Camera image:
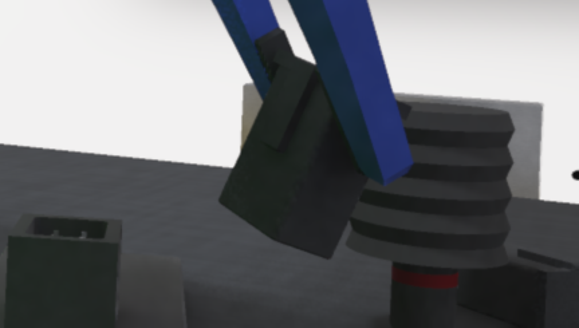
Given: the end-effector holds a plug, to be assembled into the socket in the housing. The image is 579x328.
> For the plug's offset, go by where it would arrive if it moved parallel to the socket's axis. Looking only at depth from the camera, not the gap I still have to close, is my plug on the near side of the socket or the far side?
It's on the near side.
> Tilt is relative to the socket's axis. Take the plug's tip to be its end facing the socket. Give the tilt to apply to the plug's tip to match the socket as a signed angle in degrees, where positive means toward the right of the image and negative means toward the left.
+22°
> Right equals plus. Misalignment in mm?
28.4 mm
